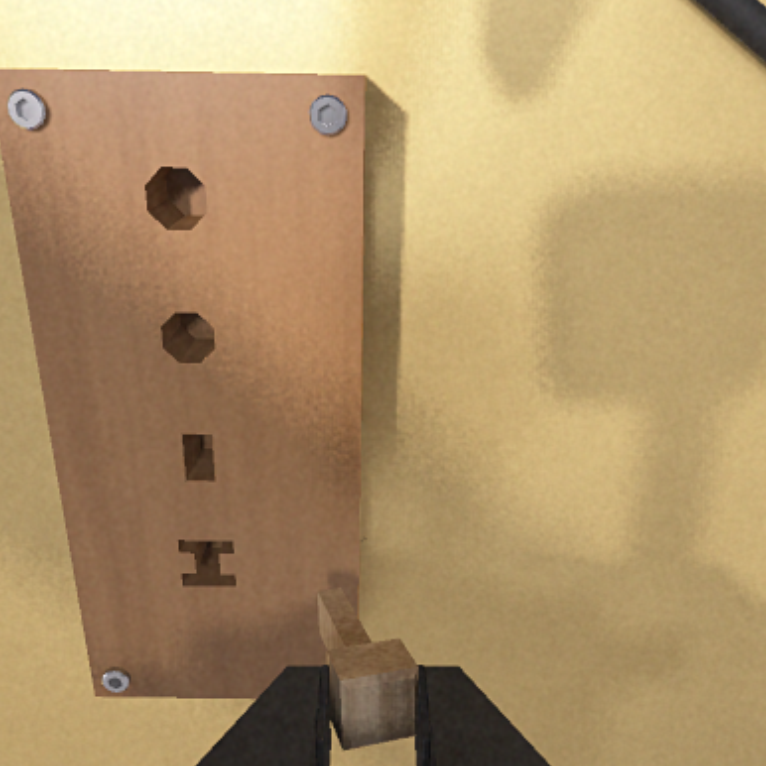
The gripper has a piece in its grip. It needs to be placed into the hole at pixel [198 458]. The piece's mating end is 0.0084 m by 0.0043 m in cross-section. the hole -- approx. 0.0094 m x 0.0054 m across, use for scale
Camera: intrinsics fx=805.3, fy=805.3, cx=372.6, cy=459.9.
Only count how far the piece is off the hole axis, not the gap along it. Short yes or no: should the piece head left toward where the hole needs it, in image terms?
Yes
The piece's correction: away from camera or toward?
Toward the camera.
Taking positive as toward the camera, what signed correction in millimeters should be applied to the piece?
+16.6 mm
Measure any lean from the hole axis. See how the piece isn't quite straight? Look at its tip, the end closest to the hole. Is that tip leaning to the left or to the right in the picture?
Left
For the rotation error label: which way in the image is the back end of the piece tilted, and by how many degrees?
Right, 13°
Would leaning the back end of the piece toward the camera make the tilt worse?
Yes
